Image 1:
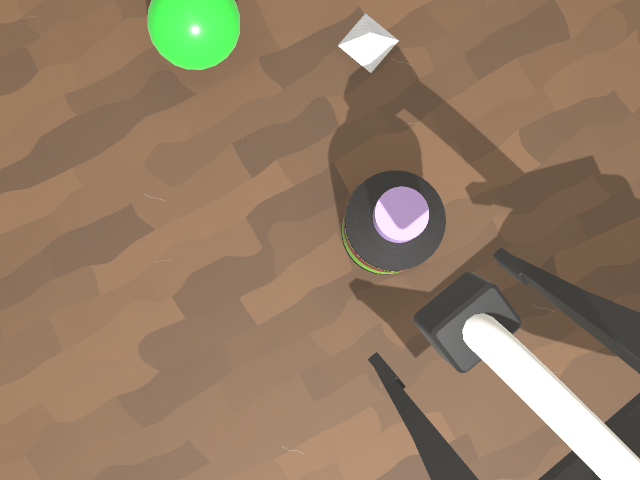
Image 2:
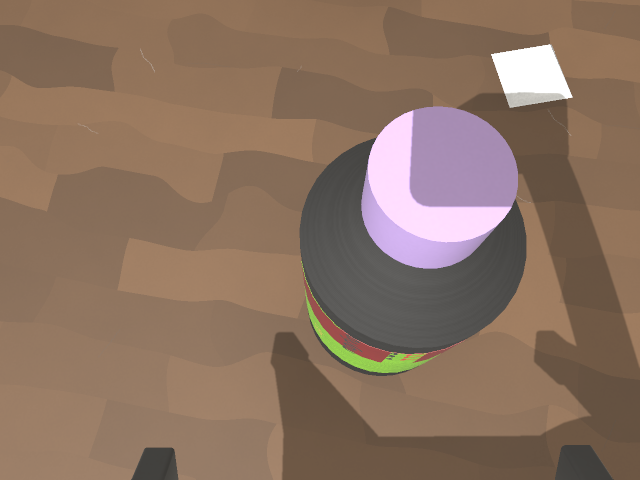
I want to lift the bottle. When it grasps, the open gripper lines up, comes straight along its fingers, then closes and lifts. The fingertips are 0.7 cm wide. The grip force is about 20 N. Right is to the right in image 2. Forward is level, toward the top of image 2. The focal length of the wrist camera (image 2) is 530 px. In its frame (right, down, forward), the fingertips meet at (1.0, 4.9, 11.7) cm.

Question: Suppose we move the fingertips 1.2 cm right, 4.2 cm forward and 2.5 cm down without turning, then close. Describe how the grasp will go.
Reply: It's held firmly, and lifts cleanly.

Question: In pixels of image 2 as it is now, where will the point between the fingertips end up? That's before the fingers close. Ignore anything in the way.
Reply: (395, 300)

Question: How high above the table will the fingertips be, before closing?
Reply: 5.3 cm

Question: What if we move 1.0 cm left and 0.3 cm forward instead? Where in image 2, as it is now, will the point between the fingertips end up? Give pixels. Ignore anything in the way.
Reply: (322, 446)

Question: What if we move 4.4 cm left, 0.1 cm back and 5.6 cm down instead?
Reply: (217, 455)
